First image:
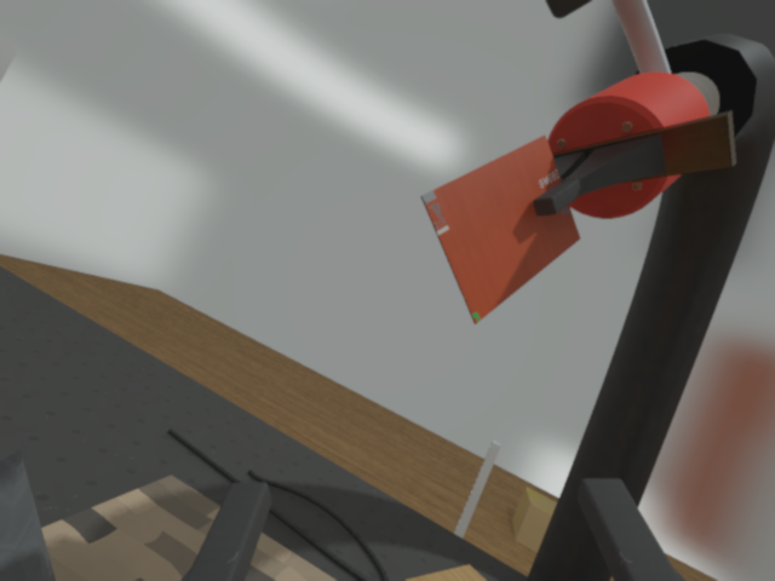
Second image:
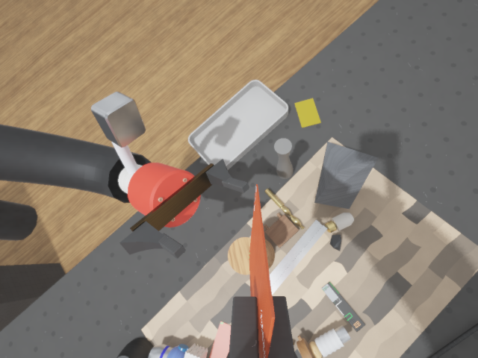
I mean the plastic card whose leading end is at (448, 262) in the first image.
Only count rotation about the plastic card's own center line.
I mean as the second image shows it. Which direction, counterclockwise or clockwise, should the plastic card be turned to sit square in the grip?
Counterclockwise
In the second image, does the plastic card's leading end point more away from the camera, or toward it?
Away
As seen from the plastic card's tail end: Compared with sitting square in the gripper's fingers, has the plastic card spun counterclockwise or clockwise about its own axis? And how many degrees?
Clockwise, 7°
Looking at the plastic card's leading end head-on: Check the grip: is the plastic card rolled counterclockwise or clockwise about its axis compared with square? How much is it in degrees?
Counterclockwise, 7°
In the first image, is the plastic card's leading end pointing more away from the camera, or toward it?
Toward
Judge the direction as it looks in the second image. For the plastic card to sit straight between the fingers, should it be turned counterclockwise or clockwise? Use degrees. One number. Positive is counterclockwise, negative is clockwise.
+7
